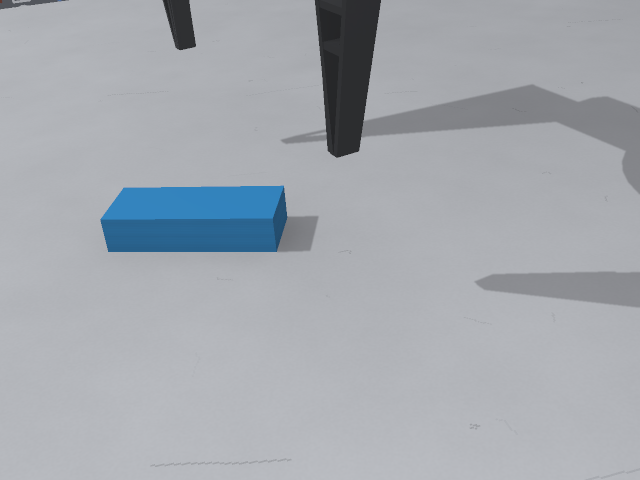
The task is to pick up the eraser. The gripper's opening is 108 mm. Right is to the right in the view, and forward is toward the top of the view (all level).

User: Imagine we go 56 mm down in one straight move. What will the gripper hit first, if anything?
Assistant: The table
